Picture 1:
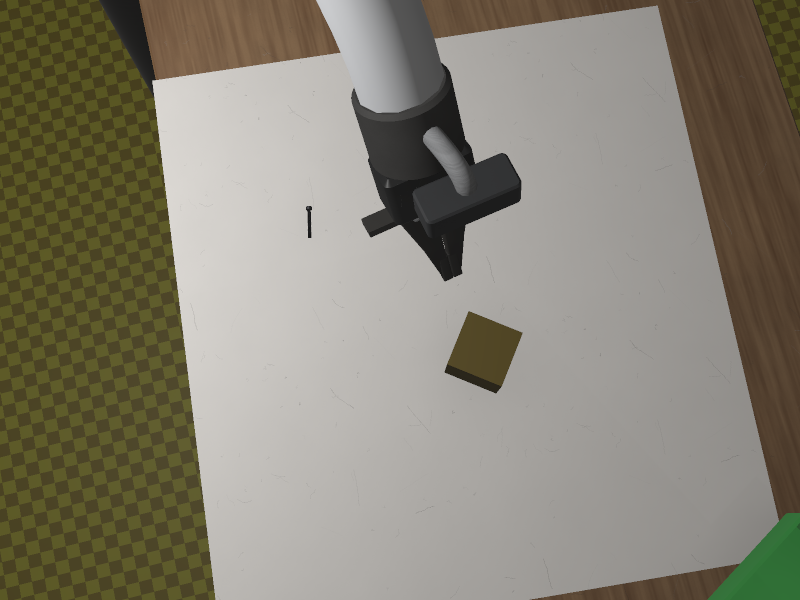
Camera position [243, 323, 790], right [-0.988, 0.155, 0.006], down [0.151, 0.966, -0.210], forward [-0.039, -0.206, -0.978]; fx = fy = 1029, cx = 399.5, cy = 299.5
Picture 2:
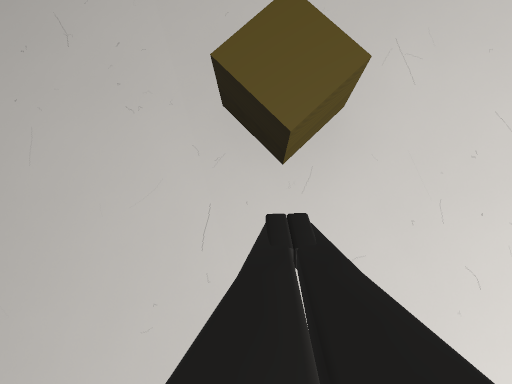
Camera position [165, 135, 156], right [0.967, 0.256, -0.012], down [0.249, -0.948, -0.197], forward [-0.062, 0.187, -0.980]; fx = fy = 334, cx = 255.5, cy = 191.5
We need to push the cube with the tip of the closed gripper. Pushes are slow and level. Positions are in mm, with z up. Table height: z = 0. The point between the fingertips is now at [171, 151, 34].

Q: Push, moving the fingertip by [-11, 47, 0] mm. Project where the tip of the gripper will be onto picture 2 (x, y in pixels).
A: [288, 100]

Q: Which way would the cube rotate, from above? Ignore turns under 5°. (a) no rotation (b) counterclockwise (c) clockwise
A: a

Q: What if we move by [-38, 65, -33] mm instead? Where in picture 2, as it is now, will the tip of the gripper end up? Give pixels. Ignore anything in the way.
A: [238, 87]

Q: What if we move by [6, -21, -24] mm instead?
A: [283, 278]
